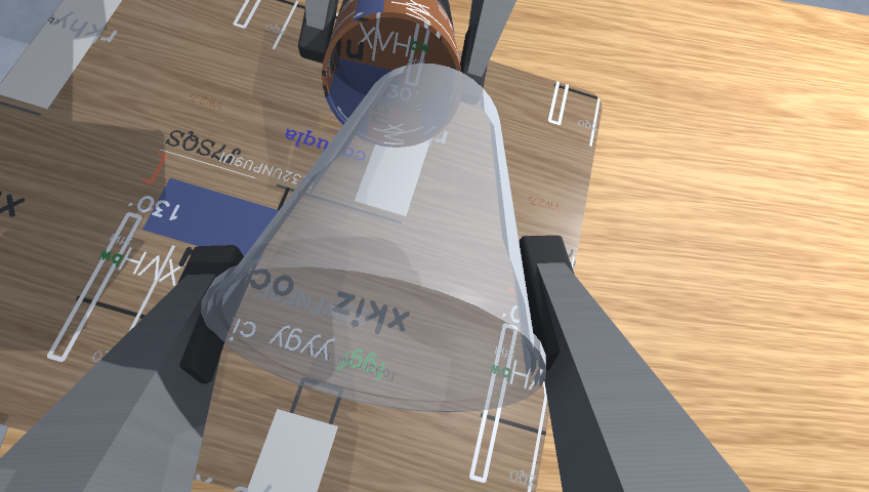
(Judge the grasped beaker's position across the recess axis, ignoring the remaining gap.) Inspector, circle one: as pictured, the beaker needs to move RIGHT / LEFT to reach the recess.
Left

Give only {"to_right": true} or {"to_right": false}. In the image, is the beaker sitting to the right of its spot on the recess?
{"to_right": true}

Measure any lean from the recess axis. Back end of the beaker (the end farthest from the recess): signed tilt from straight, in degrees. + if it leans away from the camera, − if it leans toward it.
3°

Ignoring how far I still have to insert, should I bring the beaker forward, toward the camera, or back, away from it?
I should bring it back.

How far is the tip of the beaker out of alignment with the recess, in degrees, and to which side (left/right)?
10 degrees, right

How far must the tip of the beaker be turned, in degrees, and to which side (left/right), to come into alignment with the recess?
10 degrees, left
